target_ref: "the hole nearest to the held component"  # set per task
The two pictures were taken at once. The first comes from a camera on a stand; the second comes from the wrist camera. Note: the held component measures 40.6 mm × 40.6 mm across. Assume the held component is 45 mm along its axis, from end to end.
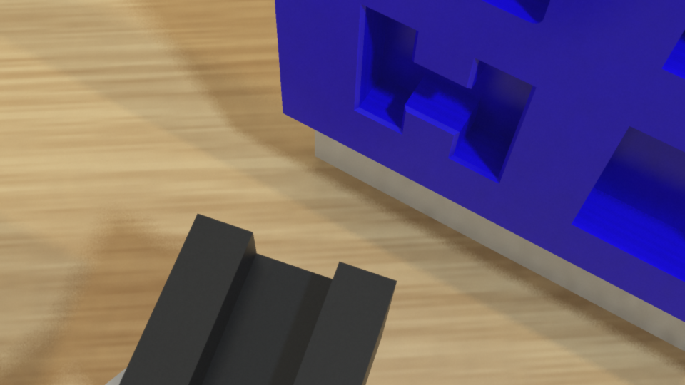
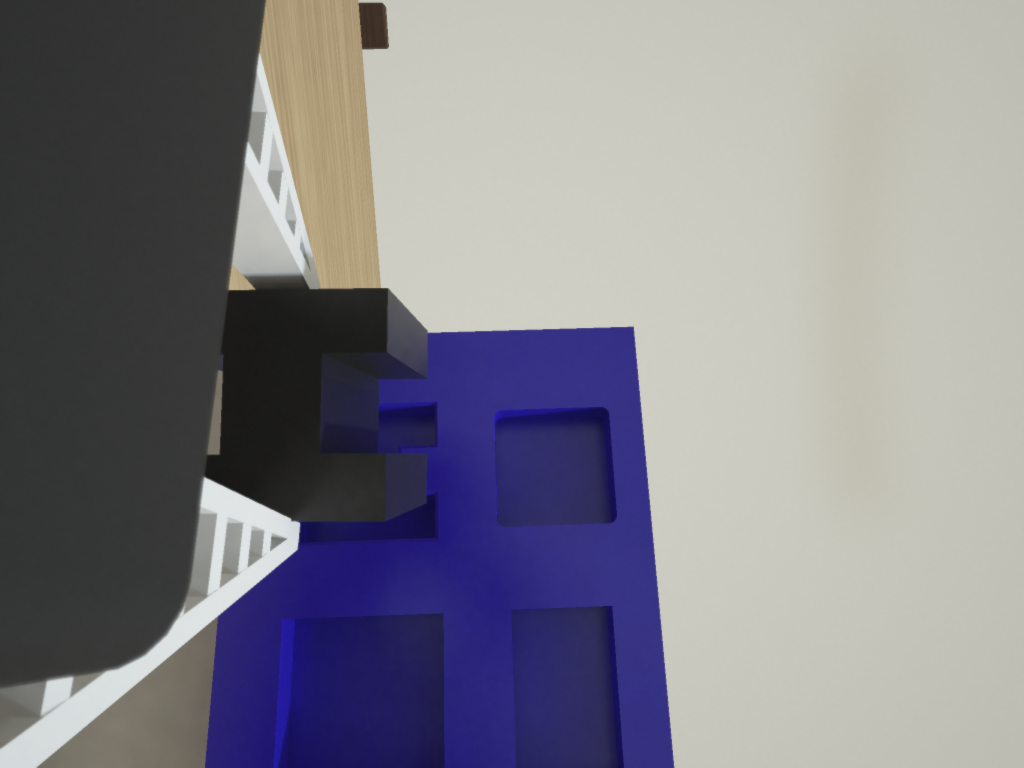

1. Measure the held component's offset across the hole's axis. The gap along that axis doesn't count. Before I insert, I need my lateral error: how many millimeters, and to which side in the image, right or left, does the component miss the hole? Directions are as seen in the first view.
3 mm, left

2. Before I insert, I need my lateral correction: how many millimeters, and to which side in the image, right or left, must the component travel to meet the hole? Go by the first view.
3 mm, right

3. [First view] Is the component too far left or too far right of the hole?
left

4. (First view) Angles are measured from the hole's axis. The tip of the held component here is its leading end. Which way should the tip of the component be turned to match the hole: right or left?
Right

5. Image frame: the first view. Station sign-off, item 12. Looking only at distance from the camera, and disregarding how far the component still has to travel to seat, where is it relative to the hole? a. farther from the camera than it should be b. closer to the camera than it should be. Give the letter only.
b

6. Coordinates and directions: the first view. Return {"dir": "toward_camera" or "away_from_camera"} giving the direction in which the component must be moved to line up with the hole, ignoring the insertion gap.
{"dir": "away_from_camera"}
